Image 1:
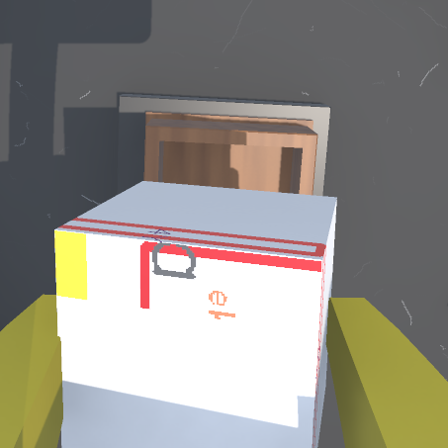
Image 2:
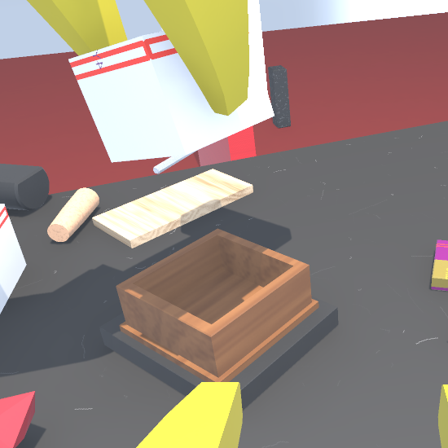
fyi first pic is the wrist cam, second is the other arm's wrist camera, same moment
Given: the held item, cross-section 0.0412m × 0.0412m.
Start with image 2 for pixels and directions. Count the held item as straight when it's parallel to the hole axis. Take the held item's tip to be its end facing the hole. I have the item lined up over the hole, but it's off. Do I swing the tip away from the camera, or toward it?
Away from the camera.
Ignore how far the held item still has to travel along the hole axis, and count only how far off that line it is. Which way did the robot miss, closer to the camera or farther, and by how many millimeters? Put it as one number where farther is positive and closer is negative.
+1.5 mm
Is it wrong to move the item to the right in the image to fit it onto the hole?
Yes
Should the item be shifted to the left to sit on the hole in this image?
Yes
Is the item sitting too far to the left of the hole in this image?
No
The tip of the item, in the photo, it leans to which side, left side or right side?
right
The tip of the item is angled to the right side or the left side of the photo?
It is angled to the right side.
